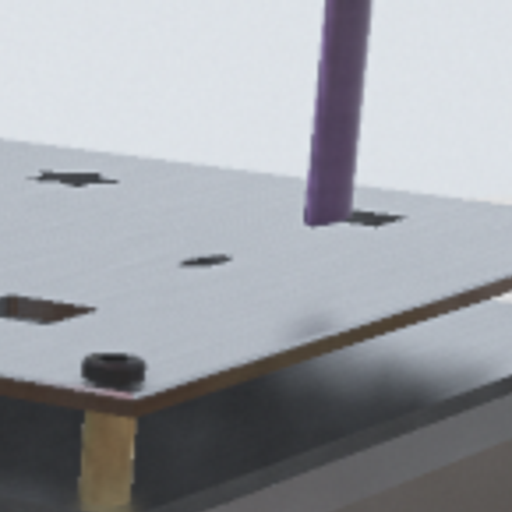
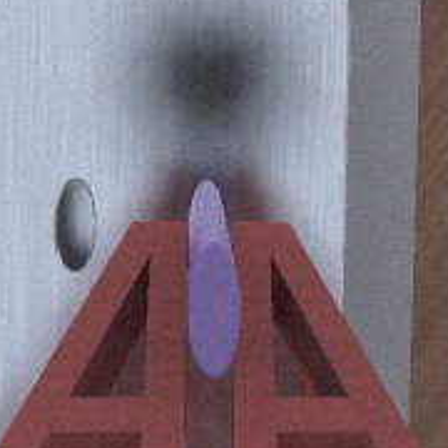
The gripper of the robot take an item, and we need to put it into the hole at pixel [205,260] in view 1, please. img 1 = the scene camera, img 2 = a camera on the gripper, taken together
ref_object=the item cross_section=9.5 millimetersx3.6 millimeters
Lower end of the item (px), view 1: [327, 221]
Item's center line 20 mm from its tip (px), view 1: [345, 38]
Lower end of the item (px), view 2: [206, 226]
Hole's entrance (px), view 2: [74, 226]
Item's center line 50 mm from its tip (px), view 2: [213, 307]
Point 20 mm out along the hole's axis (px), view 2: [55, 248]
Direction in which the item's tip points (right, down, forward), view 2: [-0.04, -0.03, 1.00]
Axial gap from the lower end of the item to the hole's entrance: 6.1 mm
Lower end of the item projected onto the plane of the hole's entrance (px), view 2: [206, 220]
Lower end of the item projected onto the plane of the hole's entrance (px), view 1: [322, 275]
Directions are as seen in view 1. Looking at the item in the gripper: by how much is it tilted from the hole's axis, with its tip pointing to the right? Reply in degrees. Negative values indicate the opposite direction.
-0.5
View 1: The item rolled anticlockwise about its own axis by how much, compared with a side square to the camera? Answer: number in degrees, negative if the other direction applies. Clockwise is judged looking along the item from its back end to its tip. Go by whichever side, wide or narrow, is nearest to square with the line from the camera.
-25.0
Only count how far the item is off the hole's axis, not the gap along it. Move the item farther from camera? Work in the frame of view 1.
Yes
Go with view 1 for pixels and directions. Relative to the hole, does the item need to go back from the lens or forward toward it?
Back from the lens, 5.6 mm.
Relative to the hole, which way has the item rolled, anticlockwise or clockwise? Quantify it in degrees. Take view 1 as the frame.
Anticlockwise, 1.3 deg
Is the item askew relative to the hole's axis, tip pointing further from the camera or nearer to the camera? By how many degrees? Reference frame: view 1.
Further, 0.9 deg
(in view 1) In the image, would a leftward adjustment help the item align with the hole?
Yes
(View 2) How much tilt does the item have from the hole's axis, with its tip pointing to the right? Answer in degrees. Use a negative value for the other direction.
-0.8
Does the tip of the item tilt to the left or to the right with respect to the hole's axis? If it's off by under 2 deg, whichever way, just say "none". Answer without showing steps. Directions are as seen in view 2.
none
